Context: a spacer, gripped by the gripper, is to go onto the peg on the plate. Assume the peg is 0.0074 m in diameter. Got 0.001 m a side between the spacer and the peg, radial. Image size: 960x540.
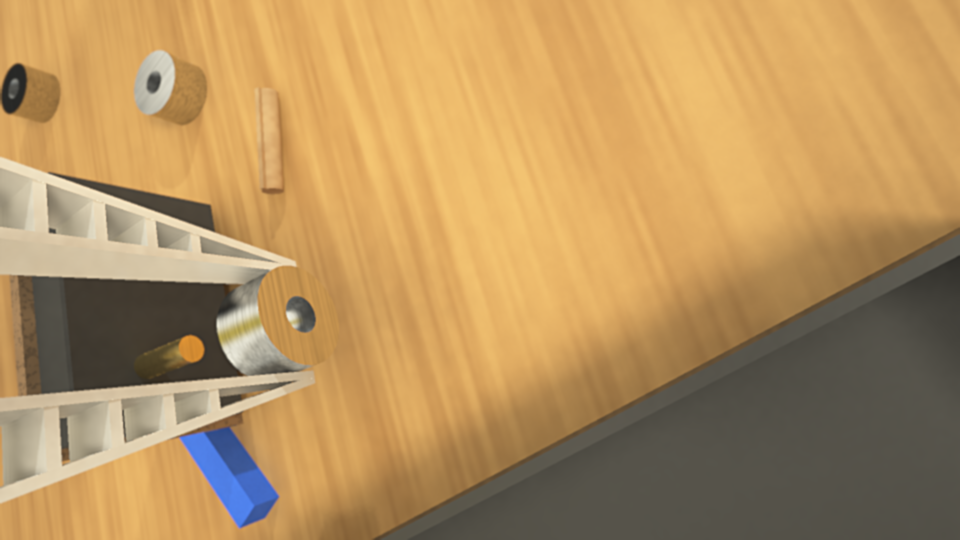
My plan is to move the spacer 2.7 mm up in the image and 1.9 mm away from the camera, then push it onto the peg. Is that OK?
No. Swing the spacer's tail end 3 degrees down in the image, pivoting on its leading end. Then make that move, and guide it straight on.
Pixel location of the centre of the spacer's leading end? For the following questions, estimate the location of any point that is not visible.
(261, 332)
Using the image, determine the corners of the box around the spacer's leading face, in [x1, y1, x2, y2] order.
[216, 285, 299, 381]
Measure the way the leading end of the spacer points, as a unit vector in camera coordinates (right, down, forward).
[-0.84, 0.36, 0.40]
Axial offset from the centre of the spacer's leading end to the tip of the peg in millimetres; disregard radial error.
28.4 mm
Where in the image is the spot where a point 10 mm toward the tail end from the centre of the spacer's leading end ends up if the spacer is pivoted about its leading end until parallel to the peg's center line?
(289, 321)
